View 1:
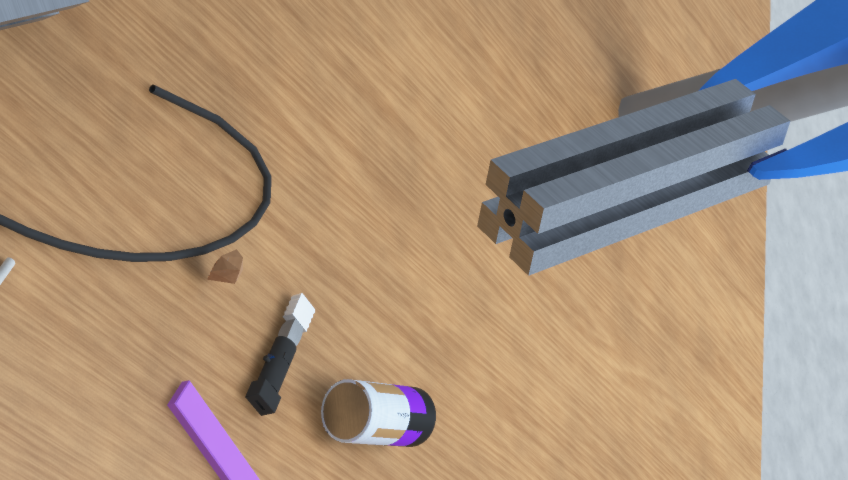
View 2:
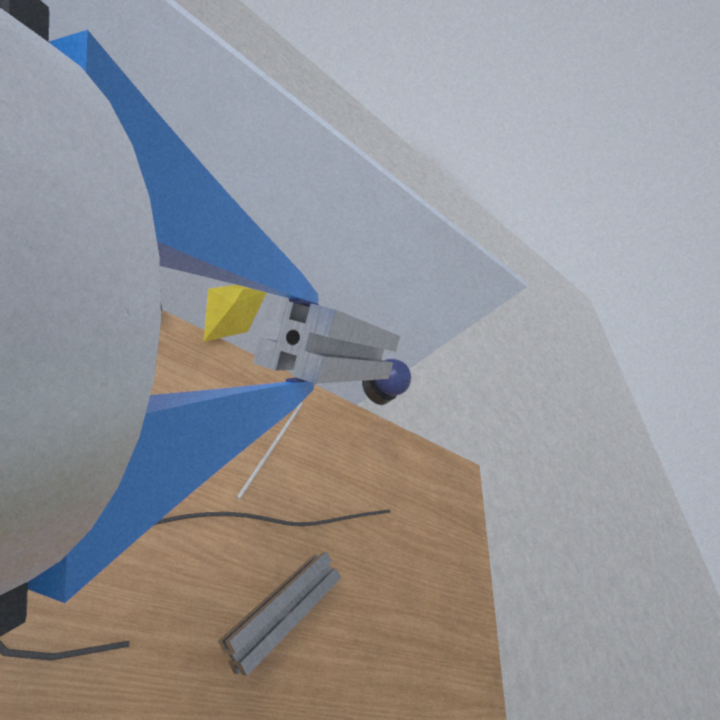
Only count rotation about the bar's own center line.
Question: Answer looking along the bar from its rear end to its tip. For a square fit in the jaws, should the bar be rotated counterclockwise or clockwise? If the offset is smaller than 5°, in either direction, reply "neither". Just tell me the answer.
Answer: counterclockwise
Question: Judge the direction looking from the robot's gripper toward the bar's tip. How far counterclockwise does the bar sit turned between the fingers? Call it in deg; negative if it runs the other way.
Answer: -12
